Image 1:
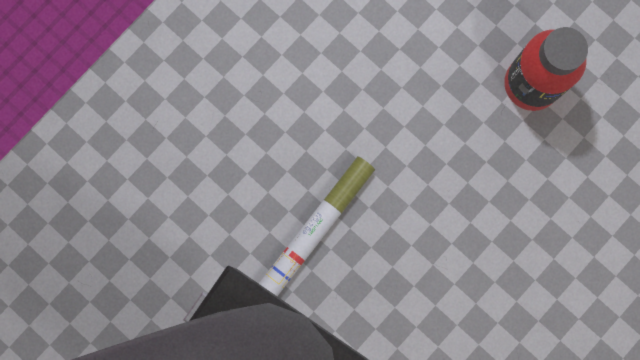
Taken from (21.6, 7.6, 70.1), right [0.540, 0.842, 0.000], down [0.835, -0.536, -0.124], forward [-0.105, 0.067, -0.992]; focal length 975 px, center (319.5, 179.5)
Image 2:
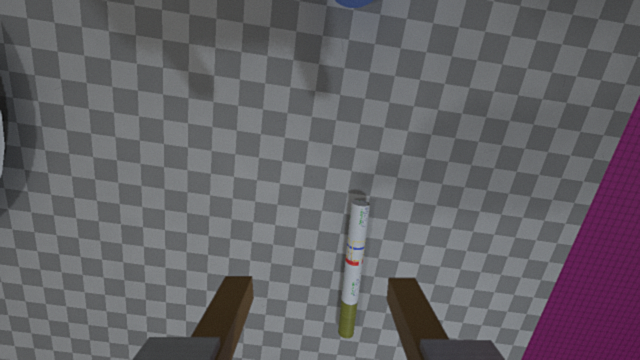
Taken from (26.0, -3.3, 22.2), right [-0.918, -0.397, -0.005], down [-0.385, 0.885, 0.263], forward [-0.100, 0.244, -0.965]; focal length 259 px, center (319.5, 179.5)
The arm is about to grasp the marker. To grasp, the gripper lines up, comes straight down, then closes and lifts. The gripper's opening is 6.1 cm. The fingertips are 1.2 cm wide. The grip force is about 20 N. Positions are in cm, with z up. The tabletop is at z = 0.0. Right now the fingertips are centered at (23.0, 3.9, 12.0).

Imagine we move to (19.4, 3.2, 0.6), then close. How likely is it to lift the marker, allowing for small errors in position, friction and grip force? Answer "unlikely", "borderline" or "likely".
likely
